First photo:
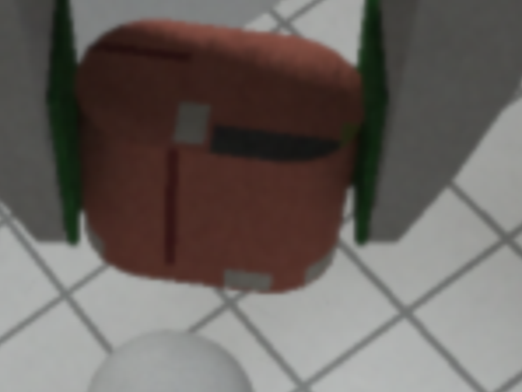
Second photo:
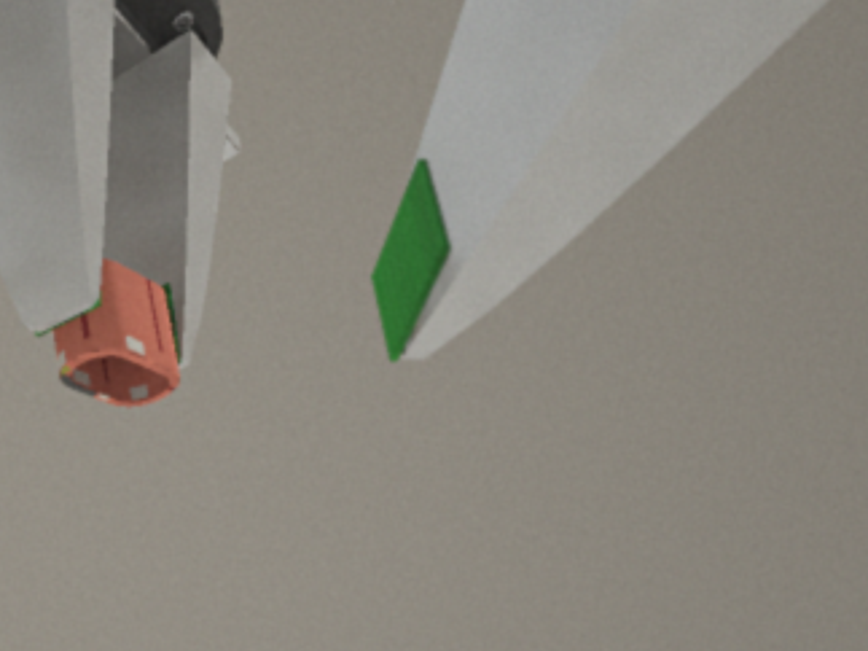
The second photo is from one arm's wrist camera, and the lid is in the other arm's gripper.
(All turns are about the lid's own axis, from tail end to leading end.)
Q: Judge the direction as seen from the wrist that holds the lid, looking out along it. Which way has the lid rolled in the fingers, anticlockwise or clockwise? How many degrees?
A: 7.0° clockwise
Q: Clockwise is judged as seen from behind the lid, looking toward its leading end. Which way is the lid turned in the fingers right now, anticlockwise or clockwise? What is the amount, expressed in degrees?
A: 7.0° clockwise
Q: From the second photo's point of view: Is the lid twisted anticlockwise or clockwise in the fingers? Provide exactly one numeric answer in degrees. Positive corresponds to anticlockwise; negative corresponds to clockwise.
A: 7.0
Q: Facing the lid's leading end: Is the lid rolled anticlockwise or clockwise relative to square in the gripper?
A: anticlockwise
